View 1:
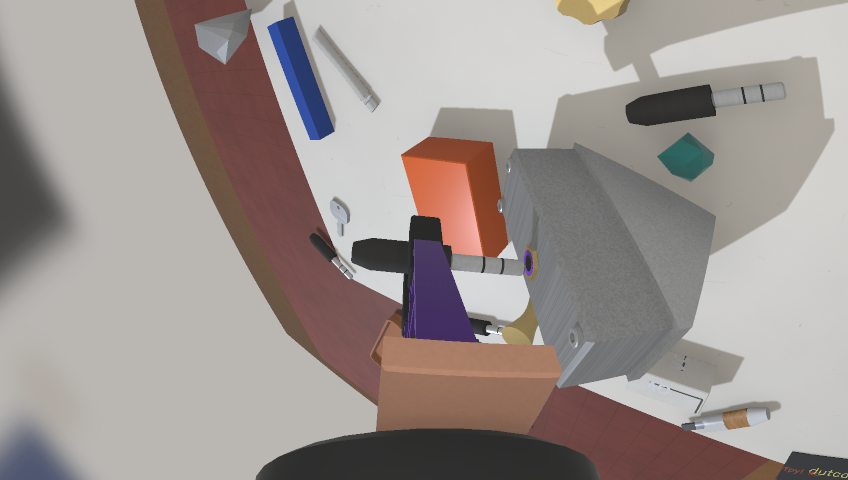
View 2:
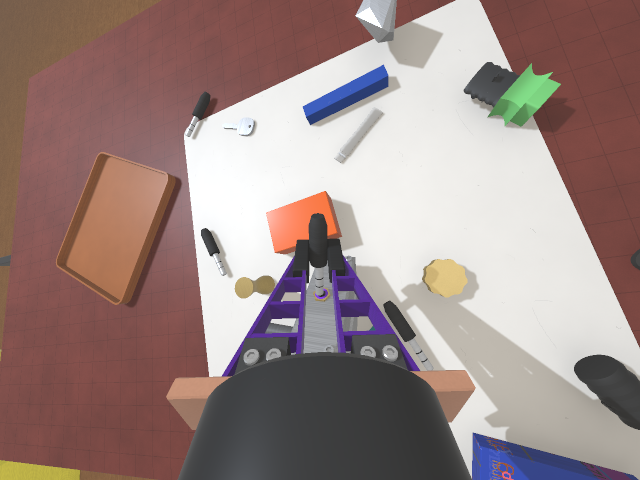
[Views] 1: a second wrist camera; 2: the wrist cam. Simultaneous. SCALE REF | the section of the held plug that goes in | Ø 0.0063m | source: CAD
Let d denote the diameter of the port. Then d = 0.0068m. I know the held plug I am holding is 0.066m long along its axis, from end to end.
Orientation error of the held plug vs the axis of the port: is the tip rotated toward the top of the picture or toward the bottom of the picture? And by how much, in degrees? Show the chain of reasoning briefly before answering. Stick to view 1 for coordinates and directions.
Tip at x=523, y=268
50 mm back along its center line: x=396, y=256
If it were straight, that would be at x=395, y=277
The difference has a component of 20.7 px toward the top of the picture
At about 2.67 px/mm, that's 20.7 / 2.67 = 7.8 mm
Its back end leans asin(7.8 / 50) = 9° that way, so its tip points toward the bottom of the picture
So: 9 degrees down

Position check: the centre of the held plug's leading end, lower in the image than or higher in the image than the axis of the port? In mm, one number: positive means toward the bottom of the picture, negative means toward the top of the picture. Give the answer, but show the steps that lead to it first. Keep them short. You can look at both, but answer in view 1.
Tip at x=523, y=268, port at x=528, y=263
Gap along the axis ≈ 2.3 mm
Pushed straight in, it lands at x=529, y=267
Its miss has a component of 4.9 px toward the bottom of the picture
Scale that way ≈ 2.53 px/mm
Offset = 4.9 / 2.53 = 1.9 mm
So: 1.9

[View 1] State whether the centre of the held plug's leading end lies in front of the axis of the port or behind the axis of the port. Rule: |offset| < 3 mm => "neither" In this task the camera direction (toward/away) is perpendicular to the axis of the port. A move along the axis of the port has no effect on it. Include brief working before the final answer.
View 1: tip at x=523, y=268, port at x=528, y=263
View 2: tip at x=319, y=293, port at x=321, y=293
Let g be the gap along the axis, d the offset away from view 1's camera, and s the offset downward in view 1
s ≈ 1.9 mm
In view 1 it looks 2.0 mm out along the axis: 0.94 g + 0.34 d = 2.0
In view 2 it looks -1.5 mm across the axis (right is positive): -0.48 d - 0.88 s = -1.5
Solving: g = 2.3 mm, d = -0.4 mm
So: neither
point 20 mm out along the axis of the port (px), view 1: x=479, y=266
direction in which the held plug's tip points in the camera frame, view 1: [0.99, 0.10, 0.08]
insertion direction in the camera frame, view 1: [0.99, -0.06, 0.08]
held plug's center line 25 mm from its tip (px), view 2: x=318, y=268
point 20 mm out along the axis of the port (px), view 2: x=317, y=275
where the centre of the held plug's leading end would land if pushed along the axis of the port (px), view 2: x=319, y=295

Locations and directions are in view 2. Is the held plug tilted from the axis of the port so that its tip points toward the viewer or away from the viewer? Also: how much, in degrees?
4 degrees toward

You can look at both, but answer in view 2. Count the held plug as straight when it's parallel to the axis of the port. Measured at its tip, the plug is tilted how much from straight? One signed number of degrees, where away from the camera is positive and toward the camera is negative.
-4°
